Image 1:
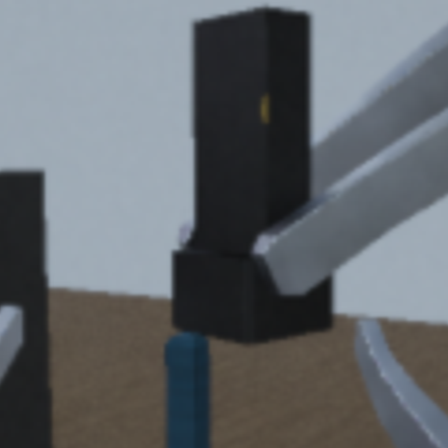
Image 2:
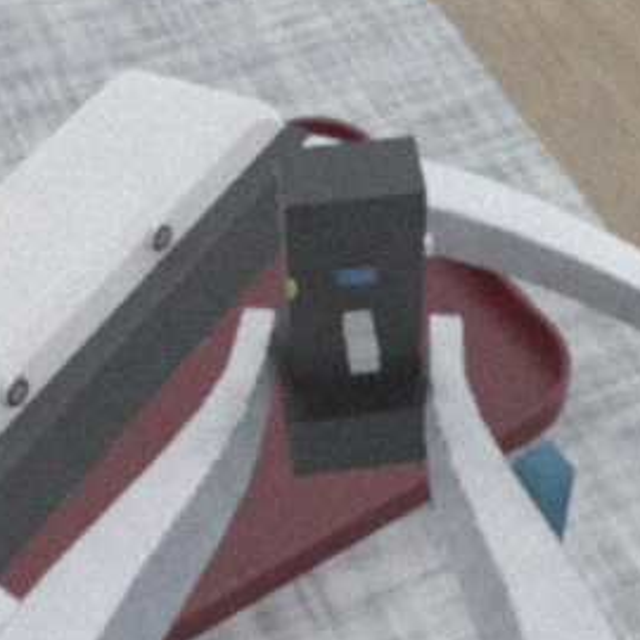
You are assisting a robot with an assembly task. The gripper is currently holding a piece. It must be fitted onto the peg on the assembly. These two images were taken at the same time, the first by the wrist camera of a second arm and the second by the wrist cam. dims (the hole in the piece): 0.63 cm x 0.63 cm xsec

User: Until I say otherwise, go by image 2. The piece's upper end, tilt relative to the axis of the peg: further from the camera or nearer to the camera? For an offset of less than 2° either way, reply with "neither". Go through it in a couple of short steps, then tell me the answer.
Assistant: If it were straight, the piece would be seen about 36° from end-on
It's seen about 36° from end-on
Its upper end leans 36 - 36 = 0°
Answer: neither
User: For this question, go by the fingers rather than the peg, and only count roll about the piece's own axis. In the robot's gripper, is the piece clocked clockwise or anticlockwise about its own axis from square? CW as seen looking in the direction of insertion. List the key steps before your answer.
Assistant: Across its lower end, its midline runs from (284, 423) to (418, 406)
Square in the fingers, that would run from (284, 412) to (419, 417)
So it's rolled about 11° anticlockwise
Answer: Anticlockwise
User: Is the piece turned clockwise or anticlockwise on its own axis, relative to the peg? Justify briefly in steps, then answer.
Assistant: Across its lower end, its midline runs from (284, 423) to (418, 406)
Matched to the peg, that would run from (293, 445) to (407, 385)
So it's rolled about 24° clockwise
Answer: Clockwise
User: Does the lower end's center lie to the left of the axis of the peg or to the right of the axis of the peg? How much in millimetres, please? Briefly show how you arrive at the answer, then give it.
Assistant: Lower end at (351, 414), peg at (545, 460)
Gap along the axis ≈ 4.9 mm
Pushed straight on, it lands at (351, 438)
Its miss has a component of 195.0 px to the left
Scale that way ≈ 8.2 px/mm
Offset = 195.0 / 8.2 = 23.8 mm
Answer: 23.8 mm left
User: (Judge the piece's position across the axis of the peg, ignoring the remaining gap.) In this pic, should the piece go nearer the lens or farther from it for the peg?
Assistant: Nearer
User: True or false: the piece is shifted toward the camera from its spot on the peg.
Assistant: False
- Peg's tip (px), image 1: (187, 335)
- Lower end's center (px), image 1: (252, 329)
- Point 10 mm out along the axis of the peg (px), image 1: (186, 273)
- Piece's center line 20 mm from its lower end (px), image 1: (251, 181)
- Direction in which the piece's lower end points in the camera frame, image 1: [0.01, 0.99, 0.11]
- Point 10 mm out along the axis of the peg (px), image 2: (553, 411)
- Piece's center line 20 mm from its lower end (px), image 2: (351, 307)
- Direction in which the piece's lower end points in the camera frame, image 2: [-0.03, 0.69, 0.73]
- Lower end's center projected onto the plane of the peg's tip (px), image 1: (253, 365)
